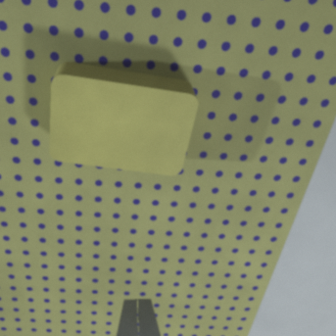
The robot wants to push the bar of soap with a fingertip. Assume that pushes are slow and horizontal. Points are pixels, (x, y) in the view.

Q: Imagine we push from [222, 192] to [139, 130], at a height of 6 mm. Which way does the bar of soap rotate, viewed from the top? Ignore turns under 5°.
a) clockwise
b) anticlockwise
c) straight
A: c

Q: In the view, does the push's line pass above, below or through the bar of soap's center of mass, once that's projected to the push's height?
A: Through it

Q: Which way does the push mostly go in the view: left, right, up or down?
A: left
